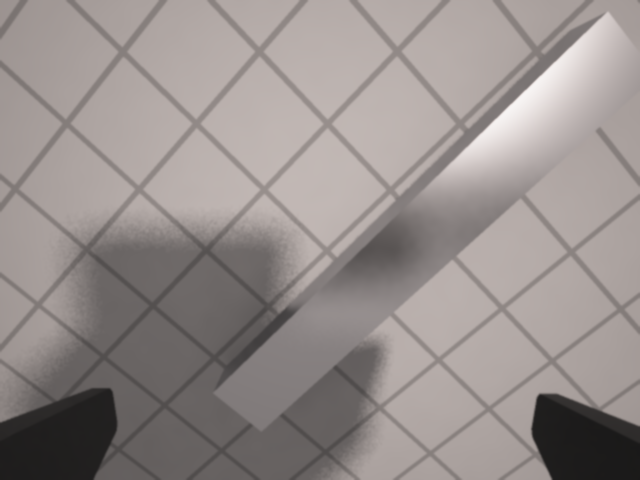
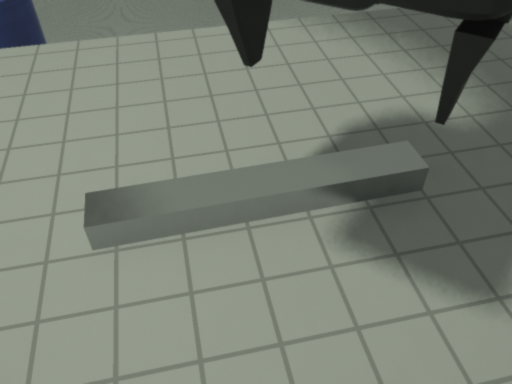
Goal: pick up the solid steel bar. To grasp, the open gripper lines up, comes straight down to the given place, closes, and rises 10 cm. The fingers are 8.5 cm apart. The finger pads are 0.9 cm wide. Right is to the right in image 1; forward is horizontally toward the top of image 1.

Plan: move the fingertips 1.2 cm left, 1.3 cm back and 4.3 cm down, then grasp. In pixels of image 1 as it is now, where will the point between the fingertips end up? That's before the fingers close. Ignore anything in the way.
[285, 352]

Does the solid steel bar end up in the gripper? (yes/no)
no

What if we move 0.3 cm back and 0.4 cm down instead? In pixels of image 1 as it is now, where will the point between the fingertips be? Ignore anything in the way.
[323, 408]

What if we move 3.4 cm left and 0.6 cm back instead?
[159, 432]
